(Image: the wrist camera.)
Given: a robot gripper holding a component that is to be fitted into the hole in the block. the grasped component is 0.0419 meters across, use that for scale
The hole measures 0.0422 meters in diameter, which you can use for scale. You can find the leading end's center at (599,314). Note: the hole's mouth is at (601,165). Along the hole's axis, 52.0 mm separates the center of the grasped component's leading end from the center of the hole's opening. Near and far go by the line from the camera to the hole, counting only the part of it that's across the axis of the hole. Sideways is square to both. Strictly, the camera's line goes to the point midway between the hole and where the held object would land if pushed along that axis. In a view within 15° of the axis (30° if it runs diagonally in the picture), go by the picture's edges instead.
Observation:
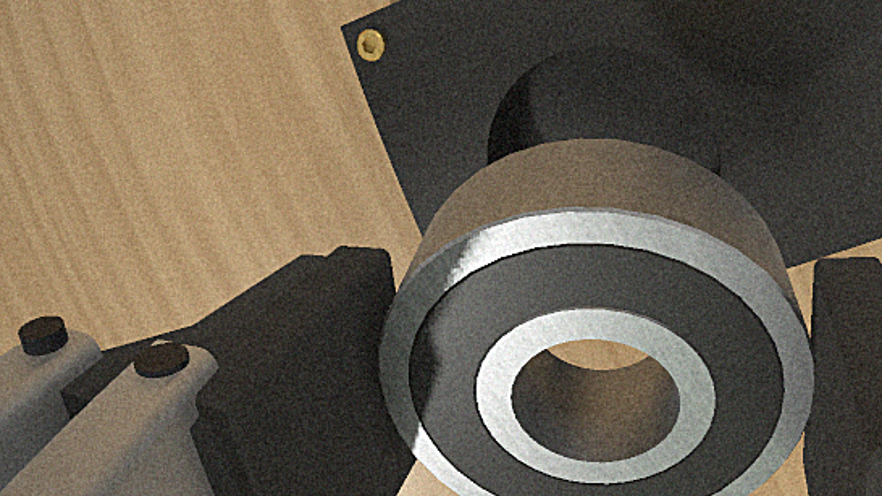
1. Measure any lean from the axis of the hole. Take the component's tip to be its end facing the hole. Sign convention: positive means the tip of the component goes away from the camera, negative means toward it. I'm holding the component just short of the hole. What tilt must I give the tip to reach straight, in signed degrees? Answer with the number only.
5
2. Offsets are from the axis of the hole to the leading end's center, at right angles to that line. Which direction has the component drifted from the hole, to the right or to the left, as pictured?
It has drifted to the right.
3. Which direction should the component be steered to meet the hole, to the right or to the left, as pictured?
It should be steered to the left.
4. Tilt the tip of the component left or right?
Right
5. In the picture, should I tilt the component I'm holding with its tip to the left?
No
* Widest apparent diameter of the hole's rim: 237 px
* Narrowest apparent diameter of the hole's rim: 224 px
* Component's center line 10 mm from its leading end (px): (596,372)
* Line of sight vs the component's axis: 35 degrees
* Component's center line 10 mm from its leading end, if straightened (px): (584,360)
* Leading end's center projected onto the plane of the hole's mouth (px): (644,178)
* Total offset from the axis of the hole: 8 mm
